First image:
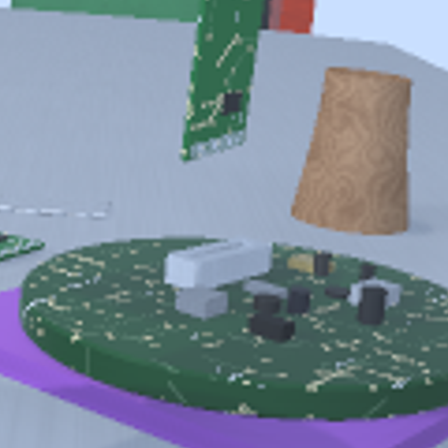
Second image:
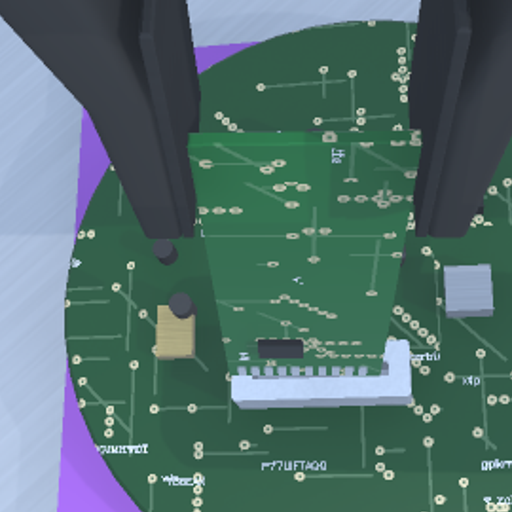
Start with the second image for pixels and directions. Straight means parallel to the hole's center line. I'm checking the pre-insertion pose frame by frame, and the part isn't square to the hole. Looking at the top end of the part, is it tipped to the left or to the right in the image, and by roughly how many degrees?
To the right, about 7°

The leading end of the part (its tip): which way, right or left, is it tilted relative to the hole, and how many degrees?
Left, 7°

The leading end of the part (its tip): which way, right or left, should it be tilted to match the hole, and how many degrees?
Right, 7°

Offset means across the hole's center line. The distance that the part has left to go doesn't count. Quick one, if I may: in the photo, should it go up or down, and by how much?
Up, 5.7 mm

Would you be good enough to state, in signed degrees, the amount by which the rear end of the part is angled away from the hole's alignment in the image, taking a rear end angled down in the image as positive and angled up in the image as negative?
-7°

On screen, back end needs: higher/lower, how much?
Lower, 7°

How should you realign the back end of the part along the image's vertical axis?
Tilt it down
